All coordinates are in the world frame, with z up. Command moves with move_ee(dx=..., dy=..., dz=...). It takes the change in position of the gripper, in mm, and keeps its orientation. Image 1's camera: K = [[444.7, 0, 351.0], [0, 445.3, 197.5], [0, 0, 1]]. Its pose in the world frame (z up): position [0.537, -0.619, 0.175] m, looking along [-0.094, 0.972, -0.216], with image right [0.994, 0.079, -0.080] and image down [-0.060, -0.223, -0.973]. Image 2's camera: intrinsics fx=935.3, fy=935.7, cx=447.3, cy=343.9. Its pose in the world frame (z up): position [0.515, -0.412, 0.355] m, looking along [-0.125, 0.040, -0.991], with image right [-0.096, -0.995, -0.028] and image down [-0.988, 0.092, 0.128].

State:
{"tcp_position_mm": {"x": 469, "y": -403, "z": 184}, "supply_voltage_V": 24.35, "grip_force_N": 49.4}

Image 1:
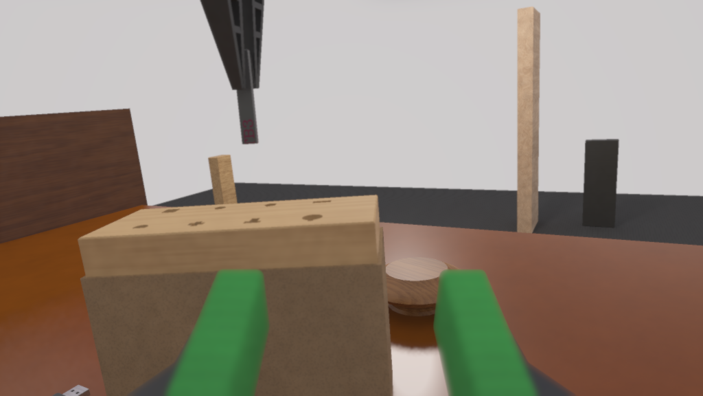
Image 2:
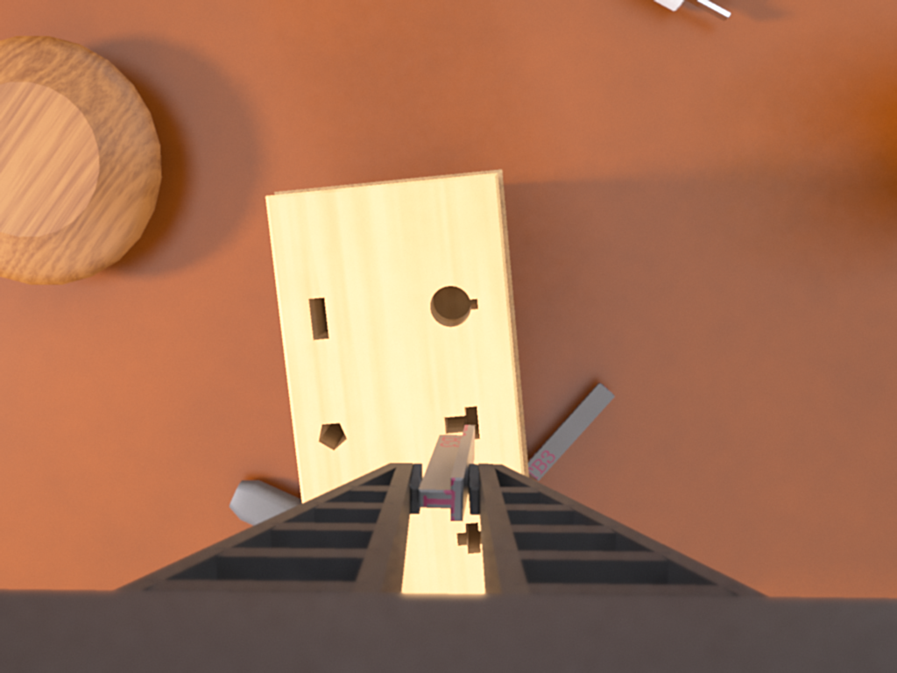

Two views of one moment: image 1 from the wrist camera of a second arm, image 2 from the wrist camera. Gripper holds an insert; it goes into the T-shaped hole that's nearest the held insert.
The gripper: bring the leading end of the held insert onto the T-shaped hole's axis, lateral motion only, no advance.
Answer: move_ee(dx=-5, dy=0, dz=0)
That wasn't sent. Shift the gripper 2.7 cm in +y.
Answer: move_ee(dx=0, dy=27, dz=0)
